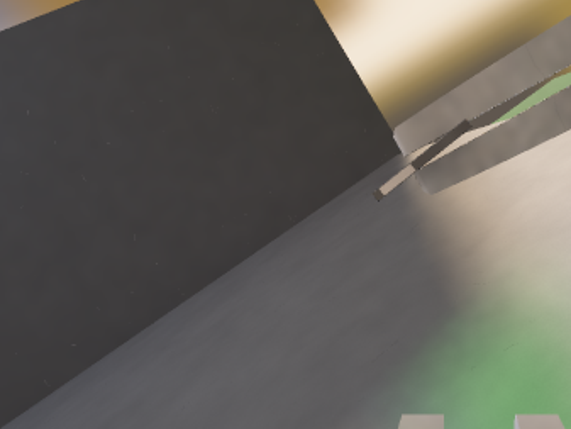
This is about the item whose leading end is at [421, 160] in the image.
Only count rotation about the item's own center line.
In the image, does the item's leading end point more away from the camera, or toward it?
toward

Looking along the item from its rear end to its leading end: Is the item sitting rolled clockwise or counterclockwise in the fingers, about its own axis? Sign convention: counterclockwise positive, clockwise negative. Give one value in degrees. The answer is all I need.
-9

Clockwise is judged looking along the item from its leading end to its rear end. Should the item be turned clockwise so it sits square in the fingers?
yes

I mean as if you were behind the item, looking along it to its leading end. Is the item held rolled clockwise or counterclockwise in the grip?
clockwise

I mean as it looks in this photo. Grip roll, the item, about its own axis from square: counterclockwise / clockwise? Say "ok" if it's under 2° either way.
counterclockwise
